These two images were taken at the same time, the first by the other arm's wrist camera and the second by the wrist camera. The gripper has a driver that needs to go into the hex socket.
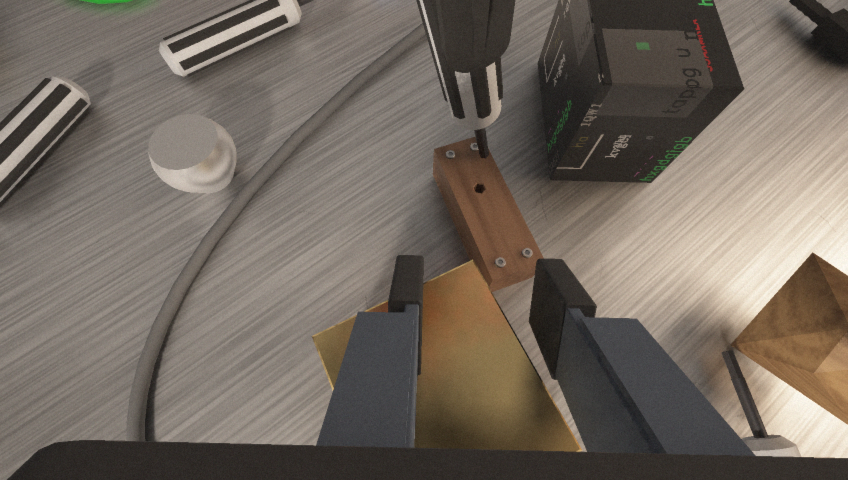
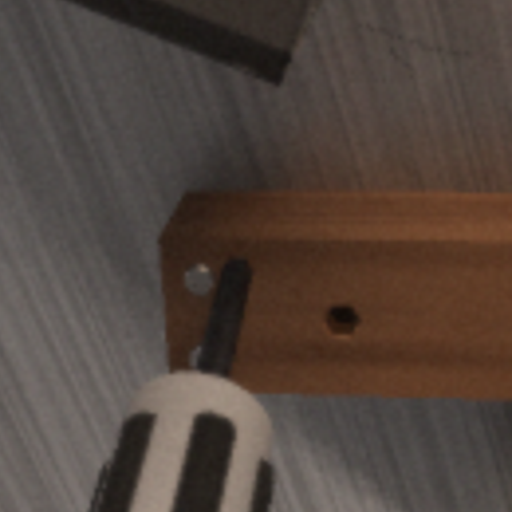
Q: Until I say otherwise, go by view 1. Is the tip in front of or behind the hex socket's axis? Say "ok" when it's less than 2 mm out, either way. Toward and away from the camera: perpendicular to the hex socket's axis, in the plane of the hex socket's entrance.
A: behind
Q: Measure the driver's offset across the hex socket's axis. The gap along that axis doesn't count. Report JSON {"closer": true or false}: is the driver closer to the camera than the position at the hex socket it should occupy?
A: {"closer": false}
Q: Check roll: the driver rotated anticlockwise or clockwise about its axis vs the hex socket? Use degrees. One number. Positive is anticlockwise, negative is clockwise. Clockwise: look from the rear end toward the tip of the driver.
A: -5
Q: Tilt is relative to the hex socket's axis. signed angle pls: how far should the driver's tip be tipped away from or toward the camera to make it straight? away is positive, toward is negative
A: -8°
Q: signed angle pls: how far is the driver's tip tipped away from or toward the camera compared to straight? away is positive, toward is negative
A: +8°
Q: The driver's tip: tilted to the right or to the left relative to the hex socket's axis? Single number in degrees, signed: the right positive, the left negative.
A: 12
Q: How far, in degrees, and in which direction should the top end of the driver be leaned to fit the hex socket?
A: 12° to the right
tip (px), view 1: [484, 154]
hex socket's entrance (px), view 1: [479, 188]
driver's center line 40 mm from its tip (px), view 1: [473, 96]
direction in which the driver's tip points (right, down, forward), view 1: [0.22, 0.31, 0.93]
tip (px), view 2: [238, 269]
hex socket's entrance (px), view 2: [341, 322]
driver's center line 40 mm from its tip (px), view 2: [188, 470]
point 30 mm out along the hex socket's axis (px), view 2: [320, 420]
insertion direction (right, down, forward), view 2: [0.13, -0.56, 0.82]
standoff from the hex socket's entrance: 1.5 mm
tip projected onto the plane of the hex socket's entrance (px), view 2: [239, 265]
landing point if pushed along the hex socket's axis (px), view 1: [483, 156]
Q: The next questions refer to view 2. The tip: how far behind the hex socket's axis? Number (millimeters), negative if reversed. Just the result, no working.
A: -3.4
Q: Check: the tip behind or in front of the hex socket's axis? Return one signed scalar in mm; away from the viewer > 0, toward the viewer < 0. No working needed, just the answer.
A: -3.4
